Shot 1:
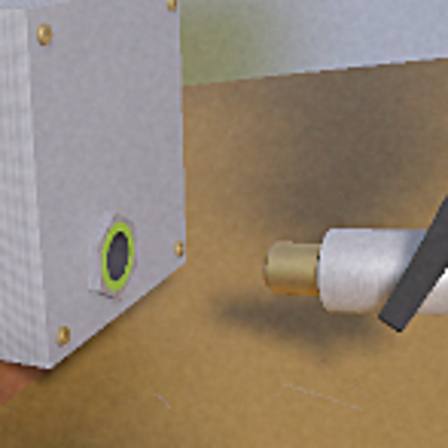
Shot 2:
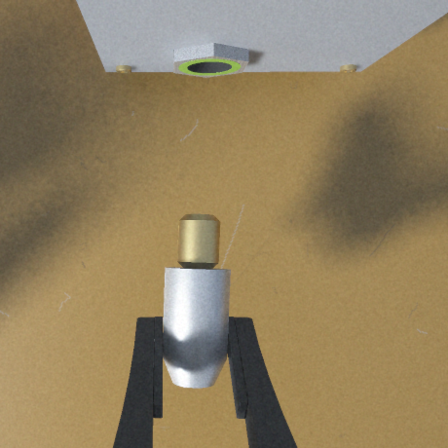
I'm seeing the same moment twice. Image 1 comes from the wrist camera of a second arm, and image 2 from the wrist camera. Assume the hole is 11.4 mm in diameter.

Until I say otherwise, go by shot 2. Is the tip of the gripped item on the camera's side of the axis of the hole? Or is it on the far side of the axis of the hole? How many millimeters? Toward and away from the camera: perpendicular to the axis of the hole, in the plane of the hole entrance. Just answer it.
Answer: Camera's side, 2 mm

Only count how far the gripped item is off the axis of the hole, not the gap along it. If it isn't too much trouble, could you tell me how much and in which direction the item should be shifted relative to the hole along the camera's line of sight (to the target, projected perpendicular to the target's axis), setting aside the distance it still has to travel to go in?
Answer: 2 mm away from the camera

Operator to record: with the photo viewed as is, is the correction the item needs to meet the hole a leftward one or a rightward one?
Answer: Rightward

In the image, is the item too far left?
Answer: Yes

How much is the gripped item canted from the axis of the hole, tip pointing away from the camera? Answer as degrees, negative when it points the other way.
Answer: 5

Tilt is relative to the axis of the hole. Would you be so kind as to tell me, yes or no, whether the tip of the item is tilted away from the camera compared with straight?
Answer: Yes

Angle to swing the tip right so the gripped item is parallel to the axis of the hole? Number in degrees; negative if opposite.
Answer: -1

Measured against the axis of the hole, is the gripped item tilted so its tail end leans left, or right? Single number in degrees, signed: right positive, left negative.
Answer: -1
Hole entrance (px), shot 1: (118, 256)
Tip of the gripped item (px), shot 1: (269, 268)
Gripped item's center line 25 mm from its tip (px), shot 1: (383, 271)
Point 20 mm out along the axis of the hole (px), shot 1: (198, 266)
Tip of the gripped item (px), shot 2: (199, 215)
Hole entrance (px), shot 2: (209, 67)
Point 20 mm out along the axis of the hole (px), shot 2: (208, 148)
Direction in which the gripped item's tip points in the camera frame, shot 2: [0.03, -1.00, -0.07]
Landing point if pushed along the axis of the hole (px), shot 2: (201, 65)
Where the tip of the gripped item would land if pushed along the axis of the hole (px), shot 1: (113, 250)
